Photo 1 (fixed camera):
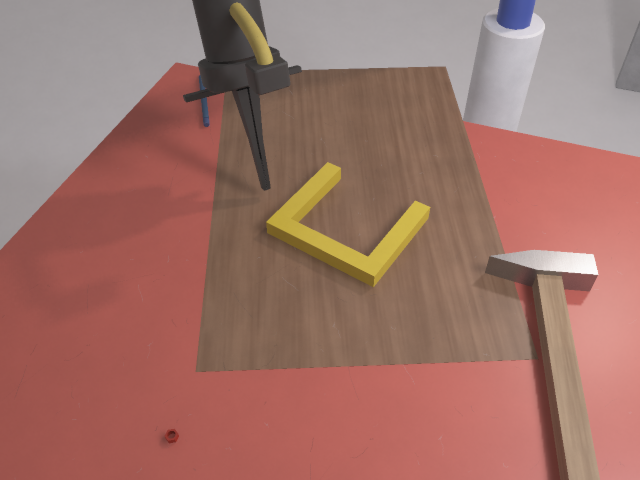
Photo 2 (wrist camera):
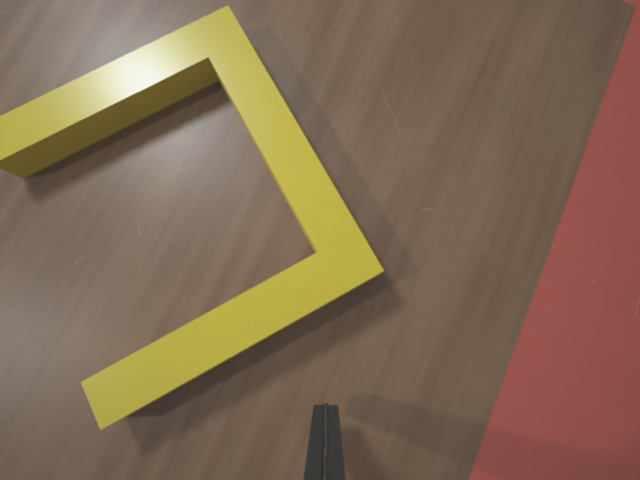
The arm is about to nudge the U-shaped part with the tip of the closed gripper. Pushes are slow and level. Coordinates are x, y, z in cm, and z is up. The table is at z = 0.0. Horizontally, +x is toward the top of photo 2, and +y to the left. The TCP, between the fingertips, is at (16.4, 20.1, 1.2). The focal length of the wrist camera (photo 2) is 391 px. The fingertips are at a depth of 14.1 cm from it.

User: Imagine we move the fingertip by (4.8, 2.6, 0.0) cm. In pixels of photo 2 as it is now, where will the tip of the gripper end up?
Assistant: (256, 278)

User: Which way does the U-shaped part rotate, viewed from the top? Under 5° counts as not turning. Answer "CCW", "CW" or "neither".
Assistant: neither

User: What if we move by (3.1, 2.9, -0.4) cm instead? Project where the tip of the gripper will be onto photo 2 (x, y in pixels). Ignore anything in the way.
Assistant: (249, 325)

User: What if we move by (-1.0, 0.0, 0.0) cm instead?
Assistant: (324, 444)

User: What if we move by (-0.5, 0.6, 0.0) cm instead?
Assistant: (310, 428)
